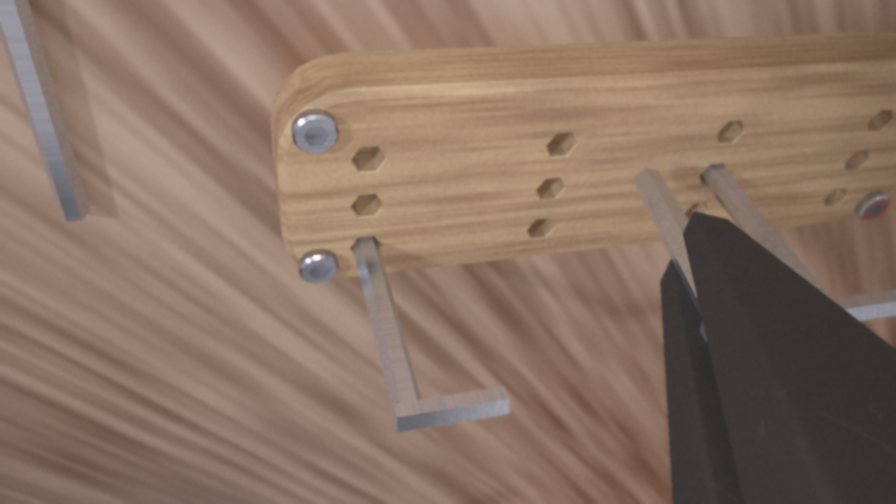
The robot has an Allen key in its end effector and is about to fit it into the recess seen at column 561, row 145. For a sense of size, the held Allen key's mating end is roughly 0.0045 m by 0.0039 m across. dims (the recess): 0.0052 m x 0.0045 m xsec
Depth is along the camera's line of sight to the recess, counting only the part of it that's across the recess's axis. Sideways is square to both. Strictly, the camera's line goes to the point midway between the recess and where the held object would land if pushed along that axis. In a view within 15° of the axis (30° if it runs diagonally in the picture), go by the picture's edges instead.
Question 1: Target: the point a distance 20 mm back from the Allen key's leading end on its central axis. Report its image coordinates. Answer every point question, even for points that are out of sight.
(681,241)
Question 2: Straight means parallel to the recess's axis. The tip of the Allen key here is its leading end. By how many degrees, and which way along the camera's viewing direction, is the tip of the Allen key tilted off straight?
21° away from the camera
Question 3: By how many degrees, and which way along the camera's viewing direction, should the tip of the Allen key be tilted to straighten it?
21° toward the camera
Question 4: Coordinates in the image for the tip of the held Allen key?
(647,179)
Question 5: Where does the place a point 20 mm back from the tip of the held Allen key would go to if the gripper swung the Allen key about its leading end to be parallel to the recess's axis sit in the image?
(709,268)
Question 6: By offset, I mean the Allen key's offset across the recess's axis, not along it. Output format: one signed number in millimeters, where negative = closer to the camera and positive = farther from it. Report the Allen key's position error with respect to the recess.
6.4
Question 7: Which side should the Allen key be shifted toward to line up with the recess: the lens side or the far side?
the lens side
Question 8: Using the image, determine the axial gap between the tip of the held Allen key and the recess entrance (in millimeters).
10.4 mm
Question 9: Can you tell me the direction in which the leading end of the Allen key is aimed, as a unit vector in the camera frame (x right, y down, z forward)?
[0.00, -0.50, 0.87]
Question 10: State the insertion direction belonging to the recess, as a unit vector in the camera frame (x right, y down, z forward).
[-0.25, -0.68, 0.68]
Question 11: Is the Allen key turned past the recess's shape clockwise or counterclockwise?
clockwise
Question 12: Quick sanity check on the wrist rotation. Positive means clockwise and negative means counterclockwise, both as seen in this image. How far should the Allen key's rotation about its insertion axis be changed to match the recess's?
-10°
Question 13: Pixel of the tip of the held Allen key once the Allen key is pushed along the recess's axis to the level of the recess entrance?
(619,140)
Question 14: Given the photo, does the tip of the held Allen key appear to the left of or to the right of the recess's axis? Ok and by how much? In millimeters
Right, 8.2 mm
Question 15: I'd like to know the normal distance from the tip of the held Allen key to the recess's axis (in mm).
10.4 mm
